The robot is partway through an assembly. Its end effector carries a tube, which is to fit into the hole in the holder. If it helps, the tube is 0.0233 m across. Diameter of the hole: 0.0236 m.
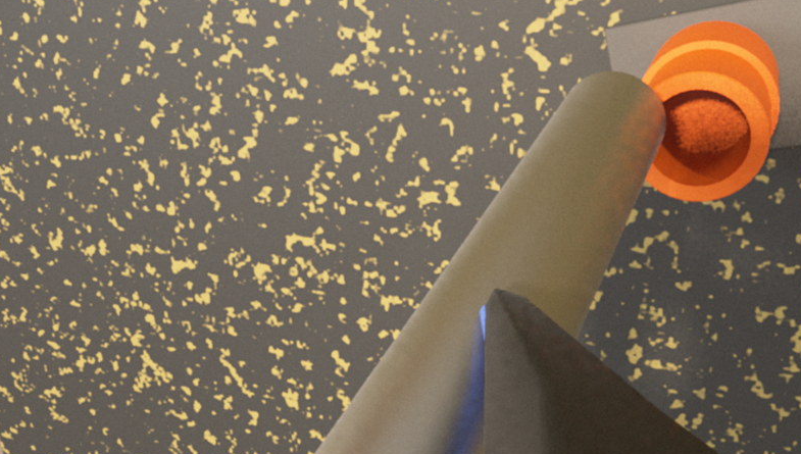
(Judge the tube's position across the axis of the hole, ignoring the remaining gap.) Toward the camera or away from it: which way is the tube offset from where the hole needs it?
Toward
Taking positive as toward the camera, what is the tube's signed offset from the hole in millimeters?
+1.2 mm
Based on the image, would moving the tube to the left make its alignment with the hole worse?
Yes
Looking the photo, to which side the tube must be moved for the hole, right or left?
Right
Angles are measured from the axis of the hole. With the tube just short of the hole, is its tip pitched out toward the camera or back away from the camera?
Out toward the camera
